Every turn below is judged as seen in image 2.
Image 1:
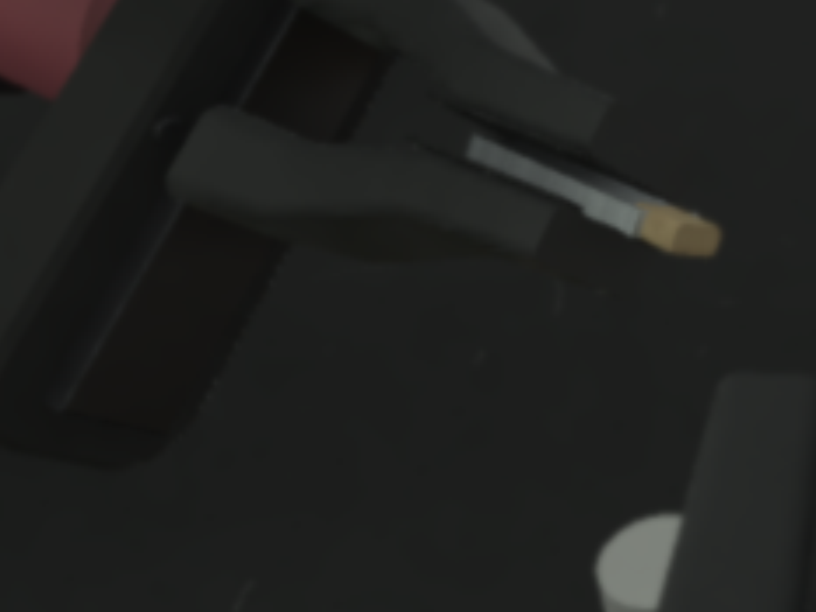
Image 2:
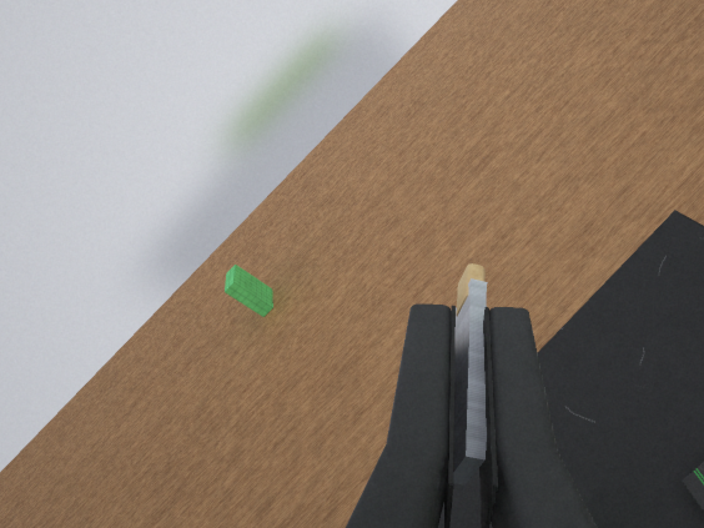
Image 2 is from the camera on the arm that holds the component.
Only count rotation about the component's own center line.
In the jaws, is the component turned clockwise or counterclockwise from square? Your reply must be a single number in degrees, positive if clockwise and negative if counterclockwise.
14
